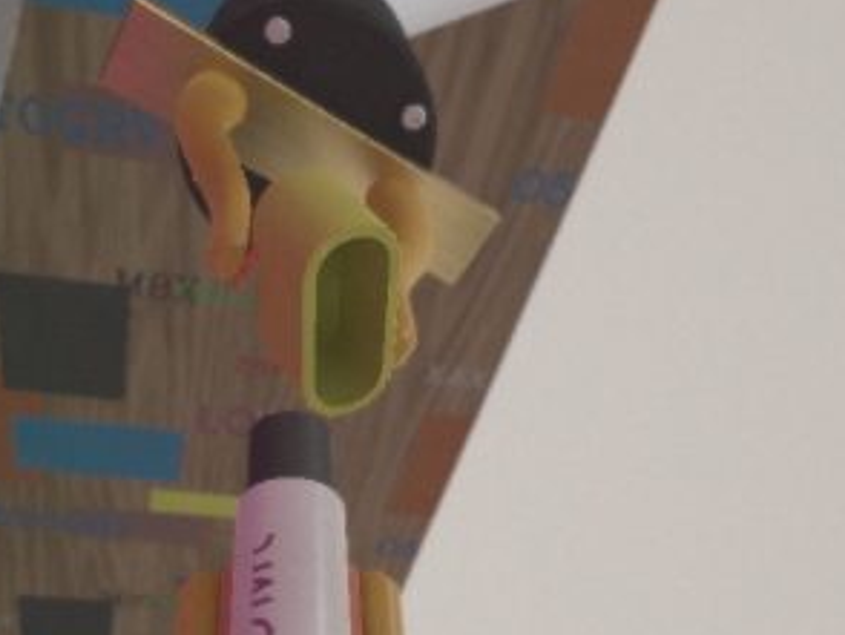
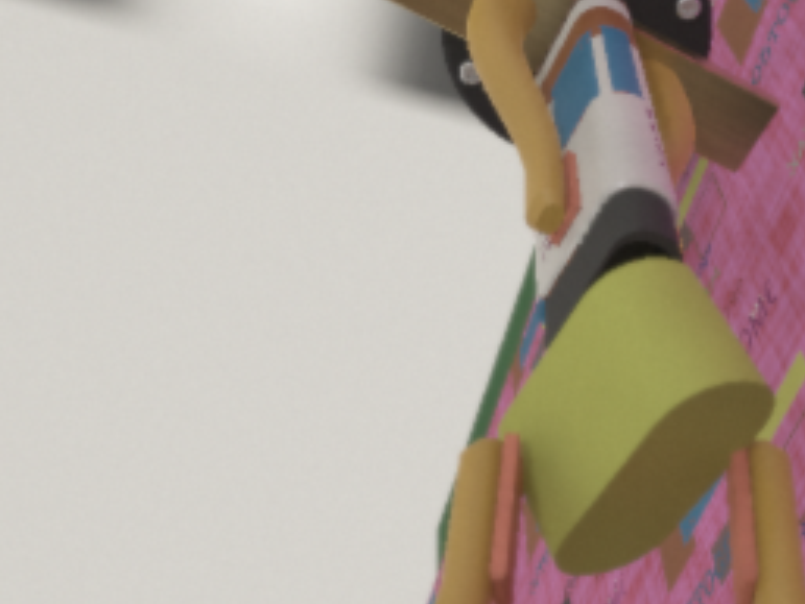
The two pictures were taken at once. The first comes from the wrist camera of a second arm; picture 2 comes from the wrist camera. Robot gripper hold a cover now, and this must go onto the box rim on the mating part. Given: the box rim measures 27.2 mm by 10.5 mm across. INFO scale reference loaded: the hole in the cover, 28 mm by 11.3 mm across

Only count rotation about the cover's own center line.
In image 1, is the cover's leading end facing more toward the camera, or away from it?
Toward
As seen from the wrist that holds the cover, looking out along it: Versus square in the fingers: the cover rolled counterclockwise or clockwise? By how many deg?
Clockwise, 33 degrees
